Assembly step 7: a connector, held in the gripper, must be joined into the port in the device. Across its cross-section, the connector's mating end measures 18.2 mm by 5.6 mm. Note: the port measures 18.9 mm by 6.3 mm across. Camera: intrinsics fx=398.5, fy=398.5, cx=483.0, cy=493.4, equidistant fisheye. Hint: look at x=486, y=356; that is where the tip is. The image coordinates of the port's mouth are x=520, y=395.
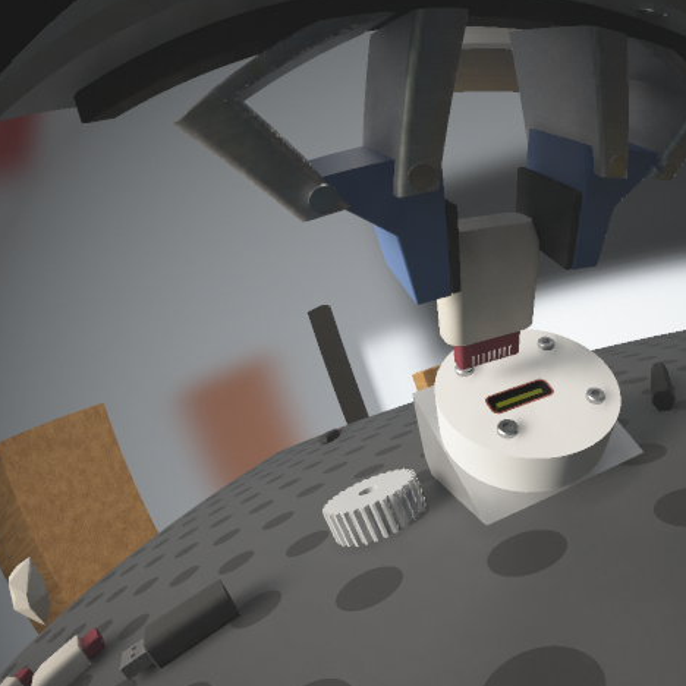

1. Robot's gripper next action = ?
Shift the connector 0.98 cm right and 0.71 cm closer to the camera. Then slide it straight in.
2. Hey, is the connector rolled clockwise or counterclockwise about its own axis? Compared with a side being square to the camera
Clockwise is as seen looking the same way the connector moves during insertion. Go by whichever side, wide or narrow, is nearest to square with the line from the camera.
Counterclockwise
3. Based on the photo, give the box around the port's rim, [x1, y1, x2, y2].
[485, 379, 554, 413]
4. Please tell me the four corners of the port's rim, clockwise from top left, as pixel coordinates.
x=485, y=398, x=542, y=379, x=554, y=392, x=495, y=413
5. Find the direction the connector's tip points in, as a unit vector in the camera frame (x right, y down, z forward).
[0.00, 0.54, 0.84]
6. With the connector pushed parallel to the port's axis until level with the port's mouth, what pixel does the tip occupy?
x=486, y=376
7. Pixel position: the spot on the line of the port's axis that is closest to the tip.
x=522, y=375
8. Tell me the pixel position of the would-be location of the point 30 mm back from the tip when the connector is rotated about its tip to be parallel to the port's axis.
x=487, y=260
